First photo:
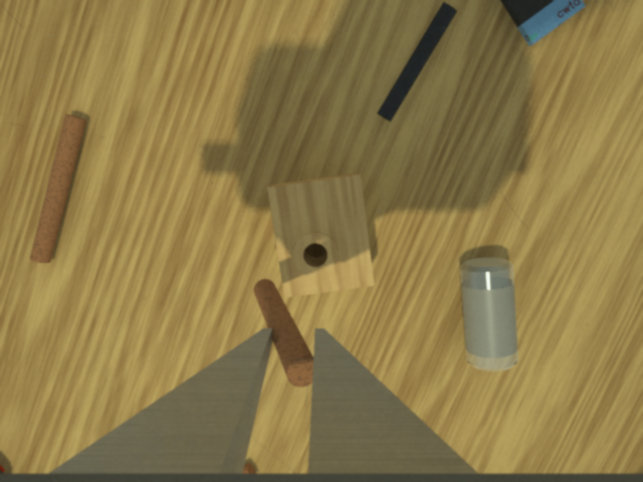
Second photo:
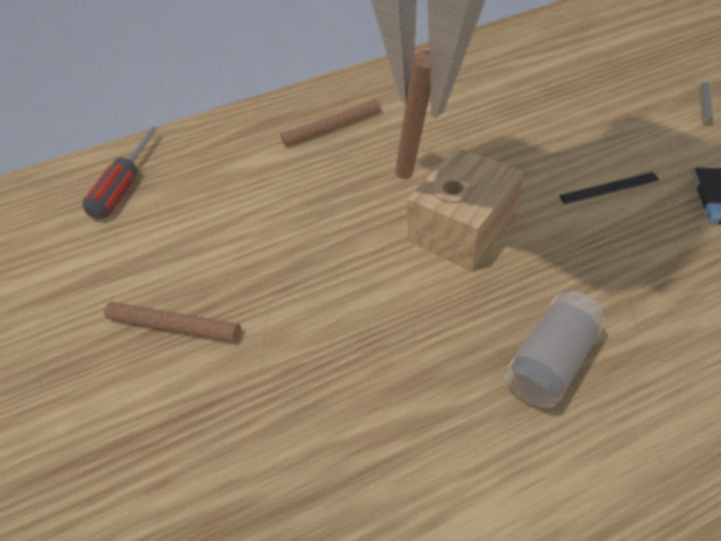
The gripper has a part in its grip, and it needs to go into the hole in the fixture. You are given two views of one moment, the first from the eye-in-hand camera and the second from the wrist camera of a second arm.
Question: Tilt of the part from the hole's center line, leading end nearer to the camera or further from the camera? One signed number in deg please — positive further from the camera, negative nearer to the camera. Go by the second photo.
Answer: 13

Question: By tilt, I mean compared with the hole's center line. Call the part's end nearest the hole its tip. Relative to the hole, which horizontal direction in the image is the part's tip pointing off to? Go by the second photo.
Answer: Left

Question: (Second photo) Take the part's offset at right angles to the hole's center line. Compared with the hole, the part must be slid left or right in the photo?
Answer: Right

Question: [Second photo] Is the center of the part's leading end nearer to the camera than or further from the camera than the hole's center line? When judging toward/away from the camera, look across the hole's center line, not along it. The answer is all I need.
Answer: further
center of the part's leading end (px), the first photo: [264, 289]
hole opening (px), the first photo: [315, 255]
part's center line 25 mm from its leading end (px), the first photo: [274, 311]
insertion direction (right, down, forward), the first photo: [0.00, -0.16, 0.99]
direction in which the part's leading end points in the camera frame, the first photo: [-0.26, -0.23, 0.94]
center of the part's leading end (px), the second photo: [404, 171]
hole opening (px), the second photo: [453, 187]
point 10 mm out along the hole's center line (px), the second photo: [454, 171]
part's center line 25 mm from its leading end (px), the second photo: [410, 139]
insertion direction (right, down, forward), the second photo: [0.09, 0.64, 0.77]
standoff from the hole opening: 7 mm
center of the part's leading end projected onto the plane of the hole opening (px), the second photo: [404, 183]
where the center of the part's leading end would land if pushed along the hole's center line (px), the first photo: [266, 285]
